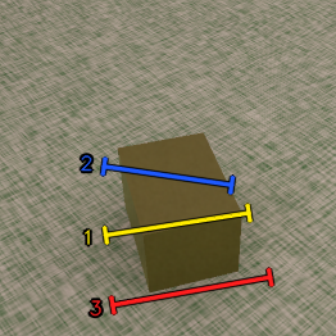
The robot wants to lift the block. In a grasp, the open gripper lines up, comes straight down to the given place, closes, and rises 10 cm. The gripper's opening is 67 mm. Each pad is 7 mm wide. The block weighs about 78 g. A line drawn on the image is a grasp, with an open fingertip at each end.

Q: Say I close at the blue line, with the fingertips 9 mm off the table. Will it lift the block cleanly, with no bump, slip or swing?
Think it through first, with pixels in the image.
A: Open fingertips: [104, 166] and [231, 185]
Way in: clear.
The fingers overlap it by 29 mm from their tips.
They meet a corner or a slope.
That's too steep for friction to hold.
Answer: No.
